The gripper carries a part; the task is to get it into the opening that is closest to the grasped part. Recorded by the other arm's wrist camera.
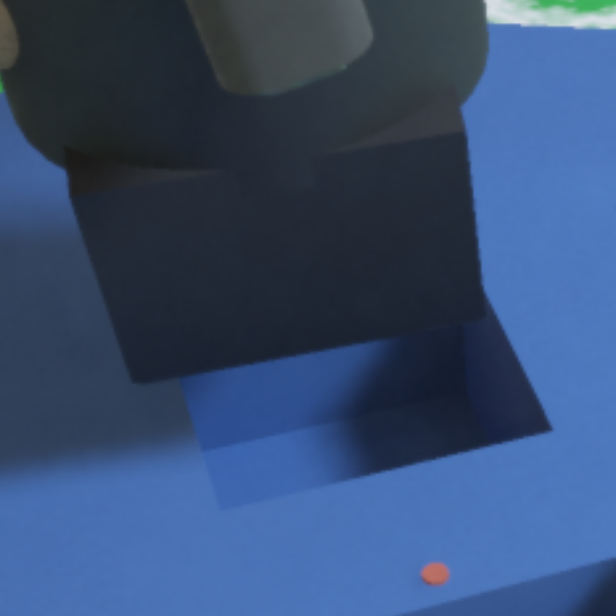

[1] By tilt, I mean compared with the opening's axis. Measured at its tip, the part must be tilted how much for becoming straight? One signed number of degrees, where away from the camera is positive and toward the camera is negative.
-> -11.0°
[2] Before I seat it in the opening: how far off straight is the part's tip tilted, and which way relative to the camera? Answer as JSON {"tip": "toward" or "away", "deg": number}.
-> {"tip": "away", "deg": 11.0}
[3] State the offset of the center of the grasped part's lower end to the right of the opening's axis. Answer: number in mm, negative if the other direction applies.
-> -3.5
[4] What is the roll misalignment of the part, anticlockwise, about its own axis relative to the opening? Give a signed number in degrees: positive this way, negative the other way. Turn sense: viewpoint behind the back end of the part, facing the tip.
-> -6.8
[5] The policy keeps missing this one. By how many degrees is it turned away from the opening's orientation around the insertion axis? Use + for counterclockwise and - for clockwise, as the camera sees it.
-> -6.8°
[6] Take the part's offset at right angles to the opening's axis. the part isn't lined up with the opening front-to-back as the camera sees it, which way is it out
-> forward, toward the camera
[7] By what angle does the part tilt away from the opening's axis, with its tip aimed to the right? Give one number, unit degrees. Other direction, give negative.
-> 3.4
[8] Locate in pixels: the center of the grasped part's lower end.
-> [290, 231]
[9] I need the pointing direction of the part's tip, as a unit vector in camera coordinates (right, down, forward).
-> [-0.07, 0.61, 0.79]
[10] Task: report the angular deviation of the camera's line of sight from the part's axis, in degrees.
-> 41.8
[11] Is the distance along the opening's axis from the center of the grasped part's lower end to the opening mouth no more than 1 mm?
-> no
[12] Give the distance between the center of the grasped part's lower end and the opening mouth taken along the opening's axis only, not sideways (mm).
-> 15.0
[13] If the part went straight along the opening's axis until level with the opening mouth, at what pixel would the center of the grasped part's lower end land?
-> [307, 373]
